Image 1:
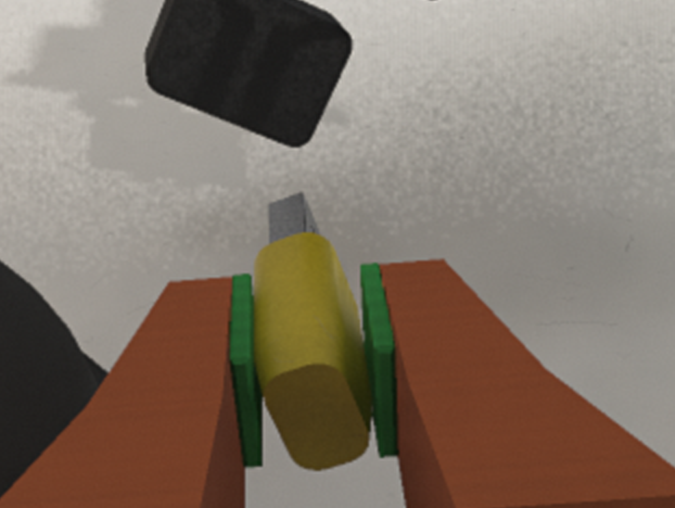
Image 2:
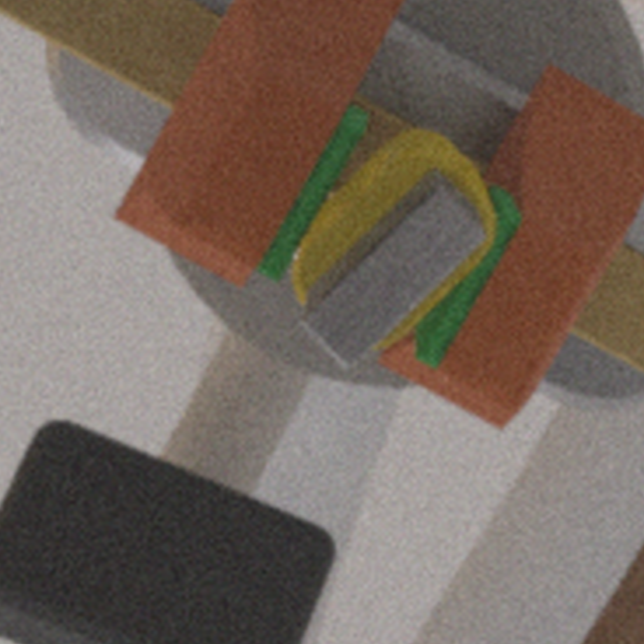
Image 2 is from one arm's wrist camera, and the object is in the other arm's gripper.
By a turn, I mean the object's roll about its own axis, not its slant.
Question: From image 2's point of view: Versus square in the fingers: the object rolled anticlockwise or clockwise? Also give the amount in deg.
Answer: 16° clockwise
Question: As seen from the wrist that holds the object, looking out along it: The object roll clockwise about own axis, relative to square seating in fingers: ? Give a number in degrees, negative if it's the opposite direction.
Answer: -16
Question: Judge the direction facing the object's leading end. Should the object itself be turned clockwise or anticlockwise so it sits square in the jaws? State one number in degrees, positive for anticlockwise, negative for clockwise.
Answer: 16
